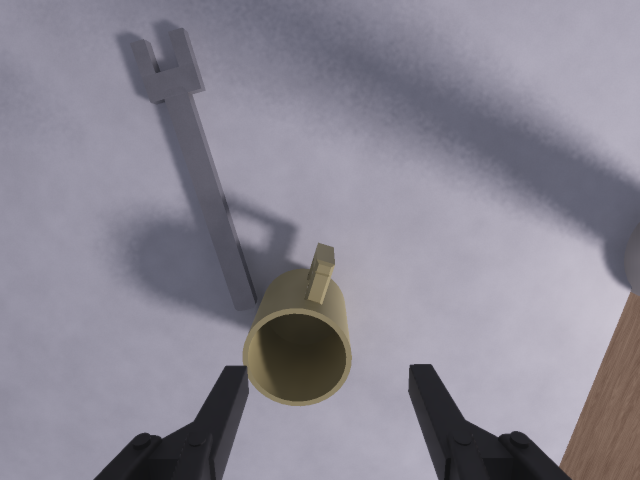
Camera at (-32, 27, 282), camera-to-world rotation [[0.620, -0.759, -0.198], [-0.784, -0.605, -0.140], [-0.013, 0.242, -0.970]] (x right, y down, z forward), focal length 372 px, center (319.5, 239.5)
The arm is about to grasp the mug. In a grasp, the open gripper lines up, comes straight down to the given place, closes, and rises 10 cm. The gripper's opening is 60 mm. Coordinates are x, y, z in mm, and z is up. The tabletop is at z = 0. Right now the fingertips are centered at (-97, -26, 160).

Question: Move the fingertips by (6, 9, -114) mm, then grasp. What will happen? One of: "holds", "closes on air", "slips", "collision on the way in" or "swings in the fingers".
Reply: holds
